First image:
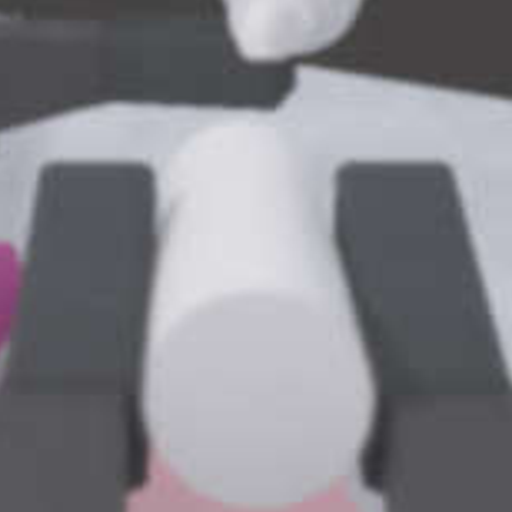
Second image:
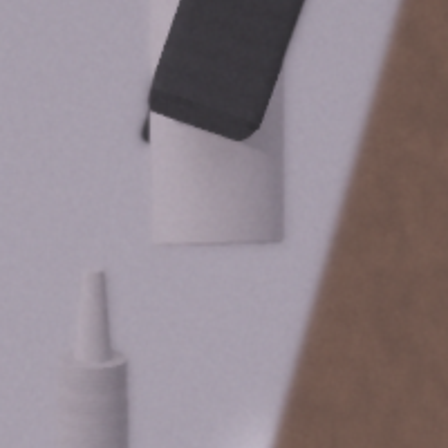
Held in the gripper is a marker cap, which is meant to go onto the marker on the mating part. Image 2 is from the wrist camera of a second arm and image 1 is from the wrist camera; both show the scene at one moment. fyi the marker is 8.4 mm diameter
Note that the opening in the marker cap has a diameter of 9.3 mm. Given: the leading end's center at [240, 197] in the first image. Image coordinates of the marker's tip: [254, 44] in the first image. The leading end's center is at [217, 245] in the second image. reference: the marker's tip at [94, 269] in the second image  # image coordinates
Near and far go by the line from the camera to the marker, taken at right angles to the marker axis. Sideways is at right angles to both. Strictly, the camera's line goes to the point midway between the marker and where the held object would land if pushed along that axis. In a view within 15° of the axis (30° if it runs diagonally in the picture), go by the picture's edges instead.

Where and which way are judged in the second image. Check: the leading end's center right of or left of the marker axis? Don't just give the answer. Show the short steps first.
Leading end at [217, 245], marker at [94, 269]
Gap along the axis ≈ 2.7 mm
Pushed straight on, it lands at [216, 271]
Its miss has a component of 122.5 px right
Scale that way ≈ 9.77 px/mm
Offset = 122.5 / 9.77 = 12.5 mm
Answer: Right

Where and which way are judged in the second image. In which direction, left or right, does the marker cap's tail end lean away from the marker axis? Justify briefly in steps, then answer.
Leading end at [217, 245]
10 mm back along its center line: [217, 144]
If it were straight, that would be at [222, 144]
The difference has a component of 4.1 px left
At about 10.24 px/mm, that's 4.1 / 10.24 = 0.4 mm
Its tail end leans asin(0.4 / 10) = 2° that way, so its leading end points right
Answer: Left

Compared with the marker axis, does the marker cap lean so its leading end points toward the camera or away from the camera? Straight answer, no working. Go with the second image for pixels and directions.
Toward

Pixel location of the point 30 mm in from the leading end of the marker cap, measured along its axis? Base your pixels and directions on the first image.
[255, 366]

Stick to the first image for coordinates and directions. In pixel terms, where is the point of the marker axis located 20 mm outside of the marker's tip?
[210, 116]

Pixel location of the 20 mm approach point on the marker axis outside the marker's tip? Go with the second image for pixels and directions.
[95, 66]

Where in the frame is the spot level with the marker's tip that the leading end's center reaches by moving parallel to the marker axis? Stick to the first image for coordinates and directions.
[245, 186]
